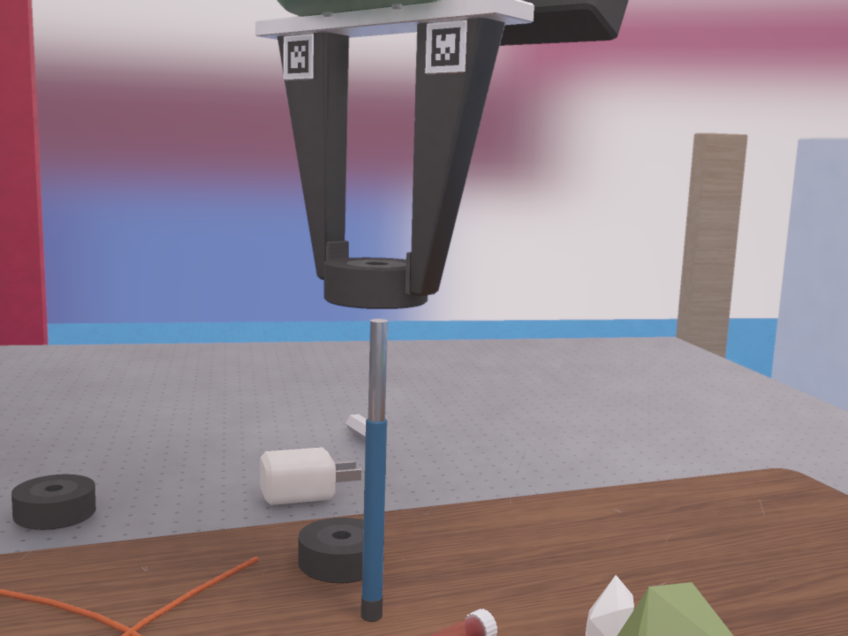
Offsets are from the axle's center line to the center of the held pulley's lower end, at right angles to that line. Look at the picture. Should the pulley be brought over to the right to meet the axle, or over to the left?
right
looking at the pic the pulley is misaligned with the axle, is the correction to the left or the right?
to the right
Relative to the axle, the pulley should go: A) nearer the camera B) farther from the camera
B
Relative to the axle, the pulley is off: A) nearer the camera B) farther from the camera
A
